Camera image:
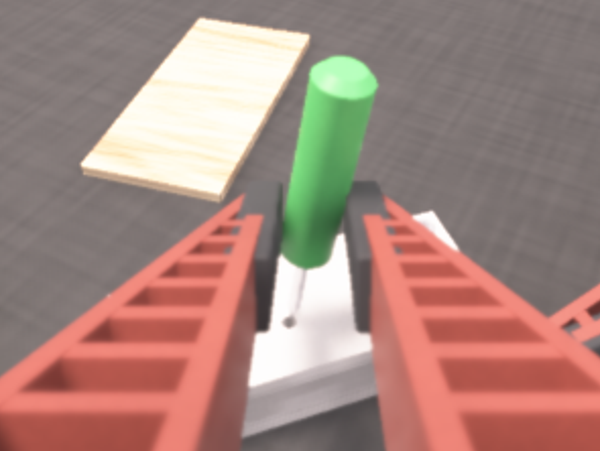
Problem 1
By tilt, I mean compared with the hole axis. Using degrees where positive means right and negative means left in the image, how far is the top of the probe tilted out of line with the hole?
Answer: 9.3°
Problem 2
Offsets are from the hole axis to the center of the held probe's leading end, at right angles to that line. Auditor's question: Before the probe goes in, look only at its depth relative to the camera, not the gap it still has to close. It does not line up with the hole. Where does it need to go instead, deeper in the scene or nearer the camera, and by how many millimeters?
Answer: Nearer the camera, 1 mm
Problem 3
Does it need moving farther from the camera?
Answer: No.
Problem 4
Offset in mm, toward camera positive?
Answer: -1 mm
